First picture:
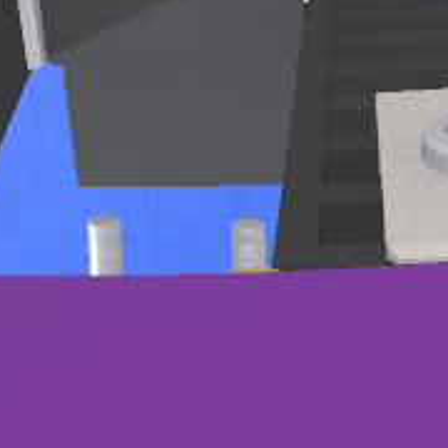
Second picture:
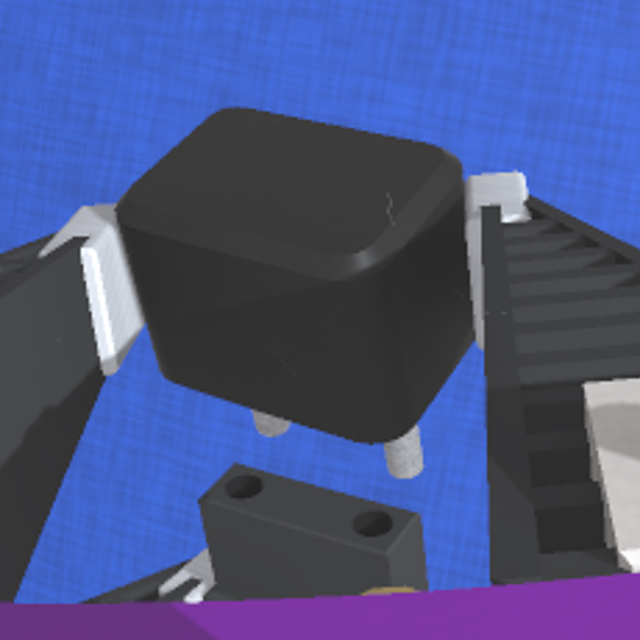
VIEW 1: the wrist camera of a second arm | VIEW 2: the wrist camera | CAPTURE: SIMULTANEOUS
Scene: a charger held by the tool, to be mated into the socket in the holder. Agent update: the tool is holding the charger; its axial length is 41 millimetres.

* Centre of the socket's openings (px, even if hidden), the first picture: (194, 173)
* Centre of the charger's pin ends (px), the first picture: (175, 220)
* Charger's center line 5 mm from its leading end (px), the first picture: (176, 256)
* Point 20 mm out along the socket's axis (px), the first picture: (210, 311)
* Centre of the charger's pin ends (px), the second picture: (338, 447)
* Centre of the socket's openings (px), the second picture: (306, 505)
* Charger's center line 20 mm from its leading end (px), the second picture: (313, 325)
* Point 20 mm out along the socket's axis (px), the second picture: (286, 374)
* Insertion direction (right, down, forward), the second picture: [0.05, 0.94, 0.35]
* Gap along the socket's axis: 8 mm
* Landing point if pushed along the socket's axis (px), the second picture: (345, 498)
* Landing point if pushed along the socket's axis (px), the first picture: (168, 164)

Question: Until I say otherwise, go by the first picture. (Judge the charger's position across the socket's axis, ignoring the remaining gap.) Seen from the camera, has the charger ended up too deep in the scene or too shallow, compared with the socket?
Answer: Too deep

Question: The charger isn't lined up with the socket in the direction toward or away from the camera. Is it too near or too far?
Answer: Too far

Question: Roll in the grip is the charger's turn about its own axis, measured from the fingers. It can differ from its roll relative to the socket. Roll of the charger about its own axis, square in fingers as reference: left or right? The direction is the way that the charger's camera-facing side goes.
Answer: Right

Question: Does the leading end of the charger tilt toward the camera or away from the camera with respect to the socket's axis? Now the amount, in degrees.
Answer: Away, 8°

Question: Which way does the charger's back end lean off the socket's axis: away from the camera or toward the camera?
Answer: Toward
